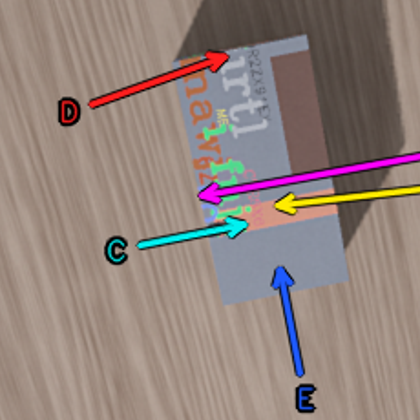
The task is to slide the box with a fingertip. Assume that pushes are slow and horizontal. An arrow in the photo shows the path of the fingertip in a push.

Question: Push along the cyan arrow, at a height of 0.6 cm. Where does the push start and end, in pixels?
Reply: From [140, 245] to [243, 224]

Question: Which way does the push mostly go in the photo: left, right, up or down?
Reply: right

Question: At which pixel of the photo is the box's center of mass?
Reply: [261, 169]

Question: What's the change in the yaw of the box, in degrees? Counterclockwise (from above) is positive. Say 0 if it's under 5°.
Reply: 24
